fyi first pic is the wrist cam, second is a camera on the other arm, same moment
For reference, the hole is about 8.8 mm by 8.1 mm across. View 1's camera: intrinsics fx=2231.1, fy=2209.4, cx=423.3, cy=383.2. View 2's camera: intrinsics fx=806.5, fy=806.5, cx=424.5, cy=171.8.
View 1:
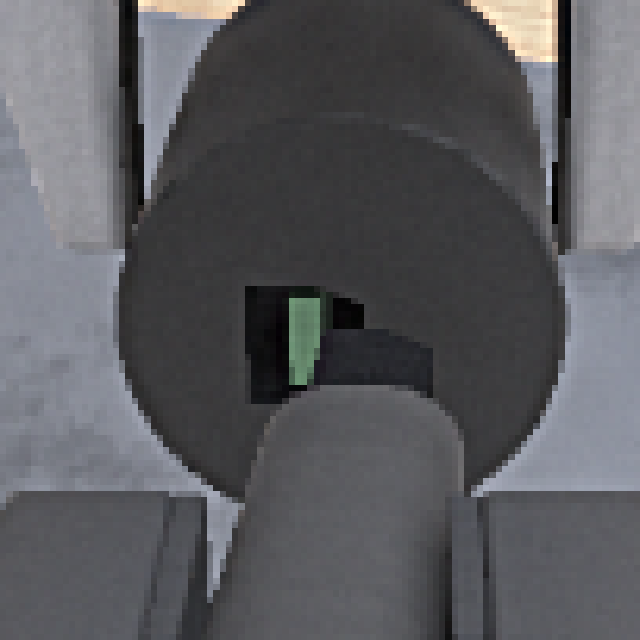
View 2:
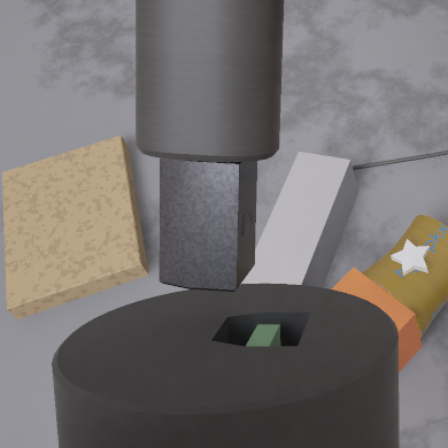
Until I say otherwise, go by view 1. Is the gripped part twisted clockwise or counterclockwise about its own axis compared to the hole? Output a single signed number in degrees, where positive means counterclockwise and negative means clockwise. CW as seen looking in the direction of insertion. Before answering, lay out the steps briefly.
Across its tip, its midline runs from (325, 382) to (434, 385)
Matched to the hole, that would run from (325, 382) to (434, 385)
So it's rolled about 0°
Answer: 0
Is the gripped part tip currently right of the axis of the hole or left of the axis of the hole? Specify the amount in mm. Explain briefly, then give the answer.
Tip at (379, 384), hole at (305, 346)
Gap along the axis ≈ 4.8 mm
Pushed straight in, it lands at (380, 356)
Its miss has a component of 76.6 px right
Scale that way ≈ 14.61 px/mm
Offset = 76.6 / 14.61 = 5.2 mm
Answer: right, 5.2 mm
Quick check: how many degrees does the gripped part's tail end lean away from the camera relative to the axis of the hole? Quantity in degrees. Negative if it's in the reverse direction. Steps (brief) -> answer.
If it were straight, the gripped part would be seen about 23° from end-on
It's seen about 24° from end-on
Its tail end leans 24 - 23 = 1° farther from the camera, so its tip points closer to the camera
Answer: 1
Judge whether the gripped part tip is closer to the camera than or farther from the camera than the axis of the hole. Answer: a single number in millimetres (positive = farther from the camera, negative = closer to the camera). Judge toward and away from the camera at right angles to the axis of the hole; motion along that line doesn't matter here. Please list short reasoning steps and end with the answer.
View 1: tip at (379, 384), hole at (305, 346)
View 2: tip at (207, 277), hole at (262, 328)
Let g be the gap along the axis, d the offset away from view 1's camera, and s the offset to the right in view 1
s ≈ 5.2 mm
In view 1 it looks 1.9 mm out along the axis: 0.39 g + 0.92 d - 0.04 s = 1.9
In view 2 it looks 5.1 mm out along the axis: 0.94 g + 0.33 d + 0.1 s = 5.1
Solving: g = 4.8 mm, d = 0.3 mm
Answer: 0.3
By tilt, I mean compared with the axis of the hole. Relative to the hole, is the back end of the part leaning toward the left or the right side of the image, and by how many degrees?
Toward the left side, 4 degrees
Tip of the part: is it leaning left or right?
Right.
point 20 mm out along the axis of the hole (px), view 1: (288, 471)
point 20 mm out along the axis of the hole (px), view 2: (254, 118)
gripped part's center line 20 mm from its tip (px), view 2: (210, 64)
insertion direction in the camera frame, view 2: [0.00, 0.98, 0.17]
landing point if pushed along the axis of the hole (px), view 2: (209, 325)
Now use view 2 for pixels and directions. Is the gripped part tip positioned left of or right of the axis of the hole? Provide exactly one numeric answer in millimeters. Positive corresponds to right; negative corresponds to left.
-4.9
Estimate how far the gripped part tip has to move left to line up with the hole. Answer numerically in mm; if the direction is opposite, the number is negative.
-4.9
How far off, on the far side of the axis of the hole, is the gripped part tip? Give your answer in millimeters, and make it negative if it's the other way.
2.0
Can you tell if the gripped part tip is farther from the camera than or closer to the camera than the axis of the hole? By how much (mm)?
farther, 2.0 mm
